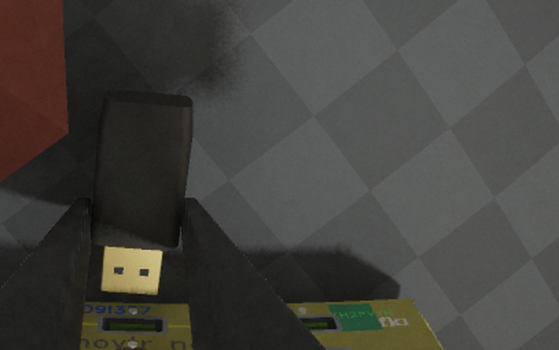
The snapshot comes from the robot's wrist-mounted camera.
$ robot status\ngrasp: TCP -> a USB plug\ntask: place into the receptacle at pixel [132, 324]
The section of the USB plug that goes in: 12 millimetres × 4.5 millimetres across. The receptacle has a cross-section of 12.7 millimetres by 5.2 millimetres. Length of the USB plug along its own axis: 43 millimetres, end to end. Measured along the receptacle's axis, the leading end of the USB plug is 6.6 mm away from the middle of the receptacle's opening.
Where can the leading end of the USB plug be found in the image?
x=129, y=287
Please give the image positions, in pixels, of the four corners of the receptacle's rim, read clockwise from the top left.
x=103, y=317, x=162, y=319, x=163, y=332, x=102, y=330
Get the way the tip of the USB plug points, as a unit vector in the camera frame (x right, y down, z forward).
[-0.09, 0.96, 0.28]
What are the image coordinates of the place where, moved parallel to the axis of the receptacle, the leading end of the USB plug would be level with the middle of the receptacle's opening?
x=128, y=313
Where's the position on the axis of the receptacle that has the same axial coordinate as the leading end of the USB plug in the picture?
x=133, y=298
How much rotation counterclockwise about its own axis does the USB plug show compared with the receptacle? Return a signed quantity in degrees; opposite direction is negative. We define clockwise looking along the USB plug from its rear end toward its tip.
0
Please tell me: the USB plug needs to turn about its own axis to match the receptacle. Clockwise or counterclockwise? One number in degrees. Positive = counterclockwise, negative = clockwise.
0
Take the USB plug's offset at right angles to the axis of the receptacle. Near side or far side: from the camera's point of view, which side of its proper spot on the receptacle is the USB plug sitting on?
Far side
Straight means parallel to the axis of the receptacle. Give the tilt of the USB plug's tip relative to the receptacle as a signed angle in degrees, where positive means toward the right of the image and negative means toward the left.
-4°
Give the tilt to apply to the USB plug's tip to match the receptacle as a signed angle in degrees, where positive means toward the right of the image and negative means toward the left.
+4°
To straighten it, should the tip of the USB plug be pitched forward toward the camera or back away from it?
The tip should be pitched forward toward the camera.
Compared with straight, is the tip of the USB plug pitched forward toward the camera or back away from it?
The tip is pitched back away from the camera.
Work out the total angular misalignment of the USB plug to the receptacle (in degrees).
6 deg
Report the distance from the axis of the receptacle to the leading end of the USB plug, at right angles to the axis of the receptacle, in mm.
5 mm
